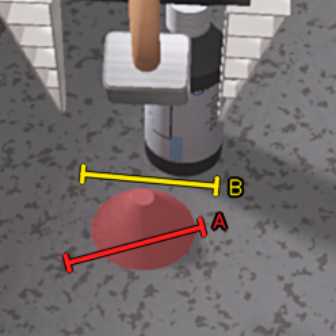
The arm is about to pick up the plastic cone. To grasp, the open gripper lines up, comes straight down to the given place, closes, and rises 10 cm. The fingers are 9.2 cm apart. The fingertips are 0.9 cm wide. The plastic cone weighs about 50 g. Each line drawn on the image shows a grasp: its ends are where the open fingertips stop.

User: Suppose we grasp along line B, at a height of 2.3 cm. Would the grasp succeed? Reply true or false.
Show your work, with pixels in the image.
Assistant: Open fingertips: [82, 173] and [216, 186]
Way in: clear.
Between the pads: nothing. They close 0.4 cm to the side of it.
Answer: false
